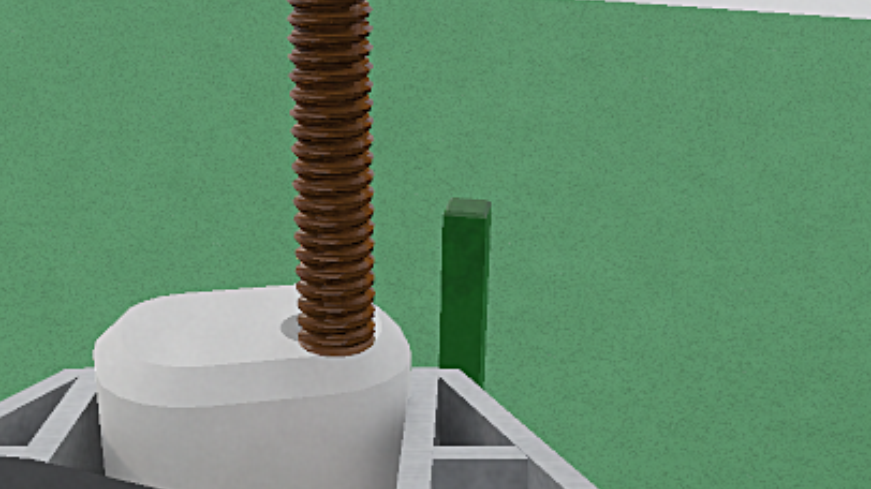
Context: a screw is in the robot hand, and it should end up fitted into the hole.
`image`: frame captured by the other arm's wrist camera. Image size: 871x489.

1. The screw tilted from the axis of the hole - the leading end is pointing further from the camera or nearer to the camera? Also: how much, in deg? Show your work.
Leading end at [336, 342]
20 mm back along its center line: [331, 80]
If it were straight, that would be at [330, 81]
The difference has a component of 1.0 px further from the camera
At about 3.72 px/mm, that's 1.0 / 3.72 = 0.3 mm
Its tail end leans asin(0.3 / 20) = 1° that way, so its leading end points nearer to the camera
Final answer: 1° nearer

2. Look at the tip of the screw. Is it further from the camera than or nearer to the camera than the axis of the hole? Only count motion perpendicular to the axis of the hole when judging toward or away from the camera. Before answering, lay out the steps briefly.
Leading end at [336, 342], hole at [324, 326]
Gap along the axis ≈ 2.9 mm
Pushed straight in, it lands at [337, 377]
Its miss has a component of 50.8 px nearer to the camera
Scale that way ≈ 5.2 px/mm
Offset = 50.8 / 5.2 = 9.8 mm
Final answer: nearer

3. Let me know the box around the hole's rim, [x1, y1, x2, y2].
[279, 309, 367, 344]

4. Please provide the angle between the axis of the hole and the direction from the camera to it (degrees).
67

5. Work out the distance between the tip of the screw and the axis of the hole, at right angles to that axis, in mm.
9.8
